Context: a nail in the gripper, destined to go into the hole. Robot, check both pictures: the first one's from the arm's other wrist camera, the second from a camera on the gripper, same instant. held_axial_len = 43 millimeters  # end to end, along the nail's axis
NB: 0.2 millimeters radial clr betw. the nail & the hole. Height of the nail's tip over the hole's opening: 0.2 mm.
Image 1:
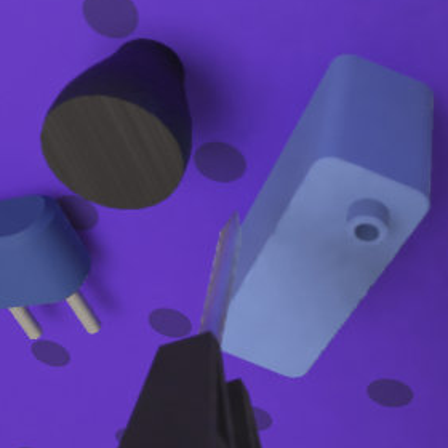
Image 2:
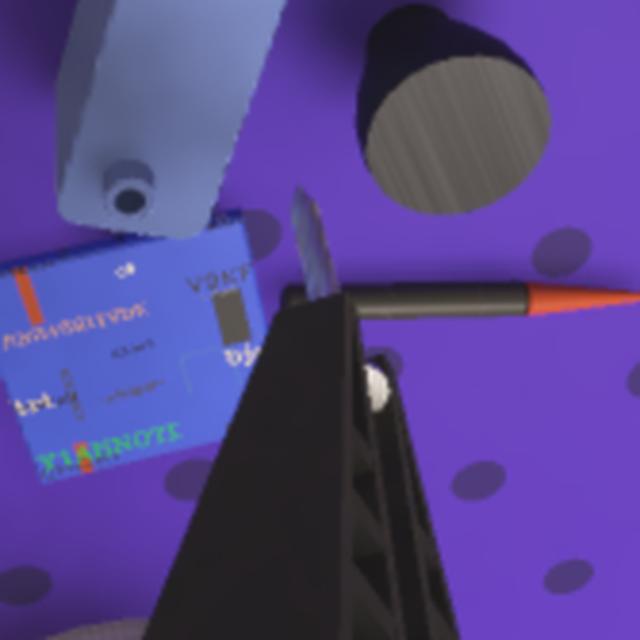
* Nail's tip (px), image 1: [236, 211]
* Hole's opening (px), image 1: [366, 232]
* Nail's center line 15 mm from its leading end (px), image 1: [223, 273]
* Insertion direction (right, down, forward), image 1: [0.23, -0.62, 0.75]
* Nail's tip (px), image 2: [298, 186]
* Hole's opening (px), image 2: [129, 201]
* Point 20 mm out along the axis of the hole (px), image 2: [138, 295]
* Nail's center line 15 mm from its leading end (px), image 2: [313, 248]
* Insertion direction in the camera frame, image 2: [-0.17, -0.47, 0.87]
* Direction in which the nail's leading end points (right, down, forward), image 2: [-0.14, -0.44, 0.89]
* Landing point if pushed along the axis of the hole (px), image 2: [297, 185]
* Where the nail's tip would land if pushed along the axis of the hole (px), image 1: [236, 210]

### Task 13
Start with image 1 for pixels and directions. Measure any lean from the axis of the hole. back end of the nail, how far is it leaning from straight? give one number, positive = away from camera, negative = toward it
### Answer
+2°

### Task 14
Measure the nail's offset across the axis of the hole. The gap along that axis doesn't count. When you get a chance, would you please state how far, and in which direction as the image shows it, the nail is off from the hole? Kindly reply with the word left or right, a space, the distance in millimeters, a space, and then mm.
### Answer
left 23.9 mm

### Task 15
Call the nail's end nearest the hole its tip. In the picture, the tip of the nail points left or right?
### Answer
left

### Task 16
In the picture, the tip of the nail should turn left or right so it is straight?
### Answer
right

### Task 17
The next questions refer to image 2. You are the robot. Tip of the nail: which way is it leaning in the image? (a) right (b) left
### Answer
a

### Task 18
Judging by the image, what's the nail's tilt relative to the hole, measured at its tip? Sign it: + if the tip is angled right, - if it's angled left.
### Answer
2°
